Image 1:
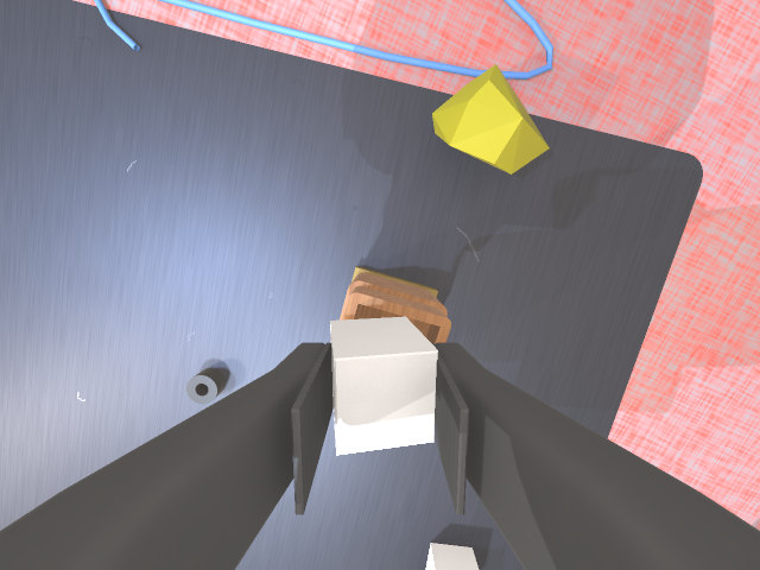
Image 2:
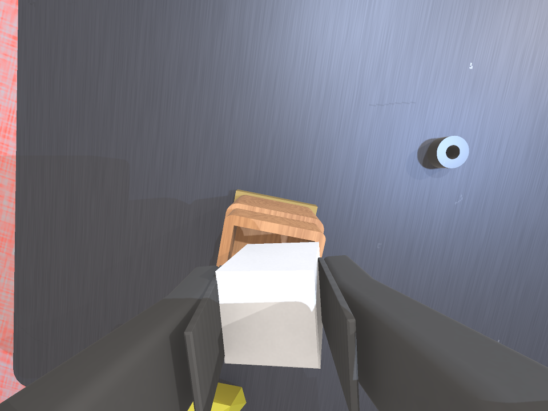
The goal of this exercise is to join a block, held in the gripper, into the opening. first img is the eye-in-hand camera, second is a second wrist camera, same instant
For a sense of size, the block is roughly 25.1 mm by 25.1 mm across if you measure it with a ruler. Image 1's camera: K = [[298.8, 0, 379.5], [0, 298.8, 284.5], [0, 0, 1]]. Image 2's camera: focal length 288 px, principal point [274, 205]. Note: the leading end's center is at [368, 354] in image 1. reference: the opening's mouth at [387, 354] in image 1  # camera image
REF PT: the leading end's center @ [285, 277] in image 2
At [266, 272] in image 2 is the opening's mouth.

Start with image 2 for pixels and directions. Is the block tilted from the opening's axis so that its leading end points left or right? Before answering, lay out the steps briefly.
Leading end at [285, 277]
20 mm back along its center line: [274, 303]
If it were straight, that would be at [287, 305]
The difference has a component of 13.6 px left
At about 3.54 px/mm, that's 13.6 / 3.54 = 3.8 mm
Its tail end leans asin(3.8 / 20) = 11° that way, so its leading end points right
Final answer: Right

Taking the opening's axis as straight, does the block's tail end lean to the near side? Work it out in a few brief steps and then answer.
Leading end at [285, 277]
20 mm back along its center line: [274, 303]
If it were straight, that would be at [287, 305]
The difference has a component of 2.1 px to the near side
At about 3.33 px/mm, that's 2.1 / 3.33 = 0.6 mm
Its tail end leans asin(0.6 / 20) = 2° that way, so its leading end points to the far side
Final answer: Yes

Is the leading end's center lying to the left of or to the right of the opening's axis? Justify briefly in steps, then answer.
Leading end at [285, 277], opening at [266, 272]
Gap along the axis ≈ 3.0 mm
Pushed straight in, it lands at [284, 274]
Its miss has a component of 18.0 px right
Scale that way ≈ 2.77 px/mm
Offset = 18.0 / 2.77 = 6.5 mm
Final answer: Right

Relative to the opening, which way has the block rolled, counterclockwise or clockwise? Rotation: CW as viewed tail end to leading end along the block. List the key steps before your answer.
Across its leading end, its midline runs from [251, 278] to [320, 277]
Matched to the opening, that would run from [252, 268] to [319, 287]
So it's rolled about 16° counterclockwise
Final answer: Counterclockwise

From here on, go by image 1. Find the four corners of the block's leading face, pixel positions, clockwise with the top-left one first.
[331, 321], [404, 317], [402, 383], [333, 390]

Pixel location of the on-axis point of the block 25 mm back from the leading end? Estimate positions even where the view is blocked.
[383, 393]

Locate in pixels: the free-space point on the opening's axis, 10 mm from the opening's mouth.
[388, 366]

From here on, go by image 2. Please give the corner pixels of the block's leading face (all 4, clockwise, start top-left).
[248, 244], [317, 242], [322, 311], [254, 310]

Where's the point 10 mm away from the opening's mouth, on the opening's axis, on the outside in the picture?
[265, 283]

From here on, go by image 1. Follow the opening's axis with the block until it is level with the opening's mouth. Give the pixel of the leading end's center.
[369, 350]

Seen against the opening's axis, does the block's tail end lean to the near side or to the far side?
Far side

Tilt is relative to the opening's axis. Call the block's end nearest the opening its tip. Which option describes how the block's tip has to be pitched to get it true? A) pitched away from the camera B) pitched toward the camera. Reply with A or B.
A
